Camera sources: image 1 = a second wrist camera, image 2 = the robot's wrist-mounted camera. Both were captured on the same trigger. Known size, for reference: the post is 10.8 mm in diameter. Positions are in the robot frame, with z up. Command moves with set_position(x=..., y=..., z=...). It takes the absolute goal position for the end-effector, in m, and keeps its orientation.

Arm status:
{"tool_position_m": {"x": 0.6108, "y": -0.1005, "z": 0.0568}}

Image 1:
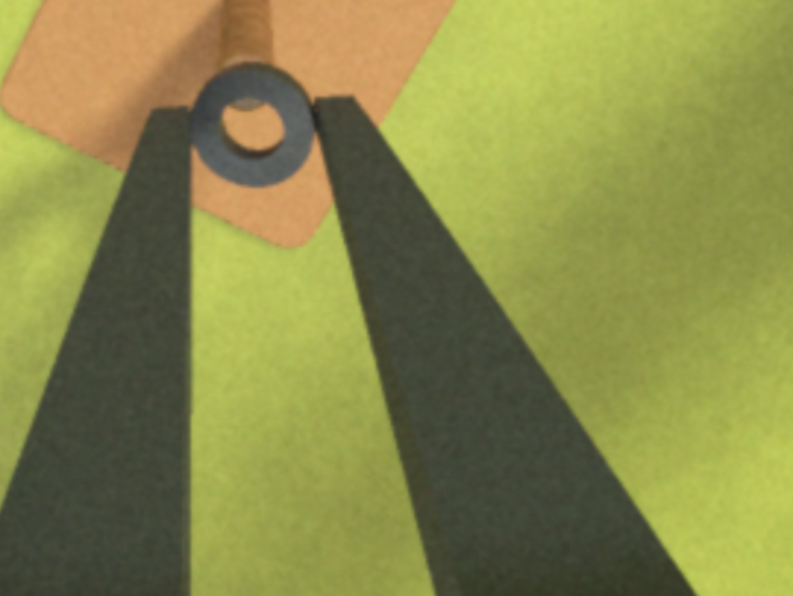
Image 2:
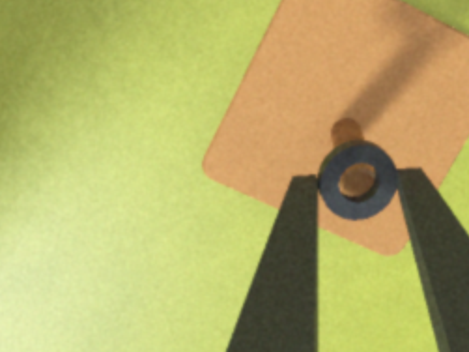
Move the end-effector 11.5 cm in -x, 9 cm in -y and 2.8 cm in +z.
set_position(x=0.4958, y=-0.1905, z=0.0848)
